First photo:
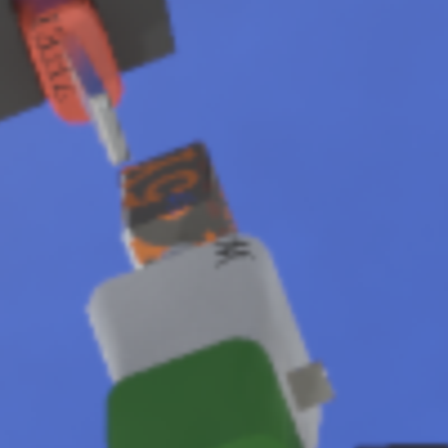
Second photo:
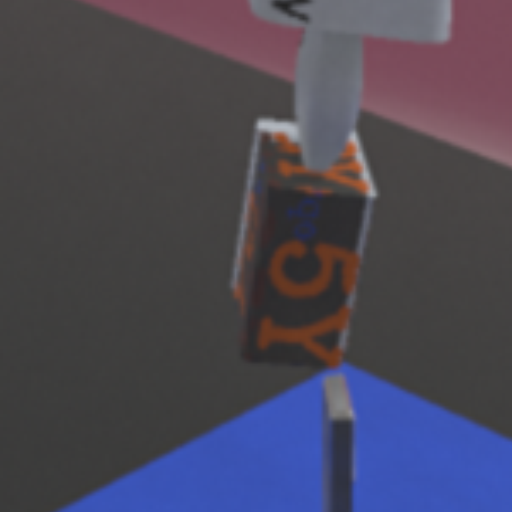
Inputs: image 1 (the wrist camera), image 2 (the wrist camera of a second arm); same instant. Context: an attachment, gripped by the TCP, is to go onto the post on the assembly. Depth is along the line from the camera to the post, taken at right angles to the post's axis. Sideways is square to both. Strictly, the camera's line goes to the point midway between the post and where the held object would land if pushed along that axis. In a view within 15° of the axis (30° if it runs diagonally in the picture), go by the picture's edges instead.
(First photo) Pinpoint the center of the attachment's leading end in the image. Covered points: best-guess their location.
(185, 219)
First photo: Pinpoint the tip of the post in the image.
(111, 130)
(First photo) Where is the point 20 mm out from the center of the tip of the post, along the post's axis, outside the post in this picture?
(151, 205)
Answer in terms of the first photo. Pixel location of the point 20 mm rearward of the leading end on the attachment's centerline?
(196, 294)
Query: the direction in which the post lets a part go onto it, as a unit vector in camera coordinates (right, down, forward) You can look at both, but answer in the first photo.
[-0.26, -0.25, 0.93]
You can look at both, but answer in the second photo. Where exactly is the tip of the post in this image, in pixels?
(338, 392)
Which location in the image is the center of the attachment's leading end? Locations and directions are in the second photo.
(285, 324)
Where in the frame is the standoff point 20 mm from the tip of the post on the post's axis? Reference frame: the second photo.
(340, 184)
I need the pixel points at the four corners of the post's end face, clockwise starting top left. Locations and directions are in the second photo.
(325, 374), (343, 373), (352, 412), (333, 412)
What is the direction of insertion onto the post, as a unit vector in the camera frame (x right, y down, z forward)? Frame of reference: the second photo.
[-0.01, 0.94, 0.34]
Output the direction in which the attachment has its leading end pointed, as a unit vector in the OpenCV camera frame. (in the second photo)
[-0.17, 0.90, 0.41]
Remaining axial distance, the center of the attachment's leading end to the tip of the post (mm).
1.6 mm
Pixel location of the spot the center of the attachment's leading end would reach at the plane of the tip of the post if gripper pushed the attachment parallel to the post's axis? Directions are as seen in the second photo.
(285, 339)
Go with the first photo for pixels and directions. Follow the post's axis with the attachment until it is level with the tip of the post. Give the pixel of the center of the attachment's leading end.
(182, 213)
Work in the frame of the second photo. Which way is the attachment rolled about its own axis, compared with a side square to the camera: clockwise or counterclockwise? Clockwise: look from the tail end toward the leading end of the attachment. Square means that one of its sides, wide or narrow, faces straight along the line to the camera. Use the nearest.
Counterclockwise
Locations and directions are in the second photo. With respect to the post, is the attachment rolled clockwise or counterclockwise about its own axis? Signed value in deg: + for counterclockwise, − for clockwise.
1
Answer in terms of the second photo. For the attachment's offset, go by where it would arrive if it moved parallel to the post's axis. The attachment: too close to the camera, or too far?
Too far
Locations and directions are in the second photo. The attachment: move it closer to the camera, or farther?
Closer
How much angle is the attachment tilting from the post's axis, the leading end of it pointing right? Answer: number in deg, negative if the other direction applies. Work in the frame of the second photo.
-9
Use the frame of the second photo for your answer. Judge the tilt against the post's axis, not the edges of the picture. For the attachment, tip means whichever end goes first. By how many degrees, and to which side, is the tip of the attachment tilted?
9° to the left
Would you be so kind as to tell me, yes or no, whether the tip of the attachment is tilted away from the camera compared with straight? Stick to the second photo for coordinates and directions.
Yes
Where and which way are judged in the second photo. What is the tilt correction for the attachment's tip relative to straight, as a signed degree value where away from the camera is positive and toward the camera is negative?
-5°
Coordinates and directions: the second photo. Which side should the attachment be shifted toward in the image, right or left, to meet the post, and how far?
Right, 5.1 mm
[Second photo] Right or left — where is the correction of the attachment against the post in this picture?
Right
